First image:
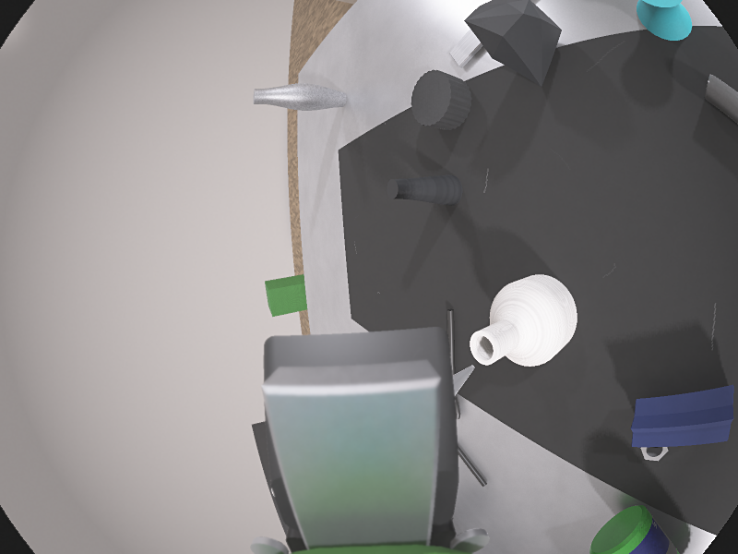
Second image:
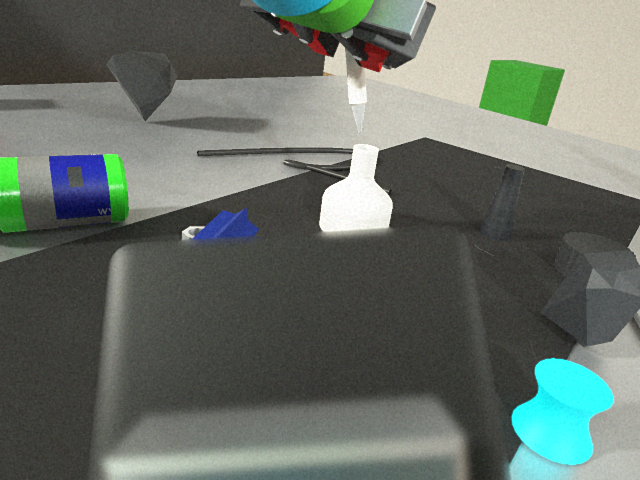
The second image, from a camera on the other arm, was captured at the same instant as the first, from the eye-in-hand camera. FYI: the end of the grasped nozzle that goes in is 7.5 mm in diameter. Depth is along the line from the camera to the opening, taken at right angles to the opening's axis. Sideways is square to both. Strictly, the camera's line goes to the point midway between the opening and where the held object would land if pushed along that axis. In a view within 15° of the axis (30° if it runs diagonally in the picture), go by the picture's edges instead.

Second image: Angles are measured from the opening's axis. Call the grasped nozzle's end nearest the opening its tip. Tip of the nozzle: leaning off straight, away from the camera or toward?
Toward
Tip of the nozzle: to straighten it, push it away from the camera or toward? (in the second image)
Away
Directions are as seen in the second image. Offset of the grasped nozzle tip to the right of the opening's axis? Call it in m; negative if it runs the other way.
-0.005
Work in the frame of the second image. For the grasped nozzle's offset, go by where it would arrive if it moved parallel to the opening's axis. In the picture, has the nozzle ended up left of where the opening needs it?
Yes
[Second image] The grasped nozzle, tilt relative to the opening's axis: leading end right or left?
right
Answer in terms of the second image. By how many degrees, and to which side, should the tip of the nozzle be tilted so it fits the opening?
13° to the left
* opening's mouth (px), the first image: (483, 348)
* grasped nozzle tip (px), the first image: (473, 366)
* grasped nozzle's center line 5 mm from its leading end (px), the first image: (464, 374)
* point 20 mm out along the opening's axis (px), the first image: (445, 367)
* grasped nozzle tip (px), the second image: (360, 132)
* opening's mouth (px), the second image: (366, 147)
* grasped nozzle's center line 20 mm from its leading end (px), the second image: (357, 94)
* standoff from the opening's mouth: 0.008 m
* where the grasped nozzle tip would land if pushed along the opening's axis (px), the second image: (358, 146)
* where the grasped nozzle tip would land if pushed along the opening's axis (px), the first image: (486, 359)
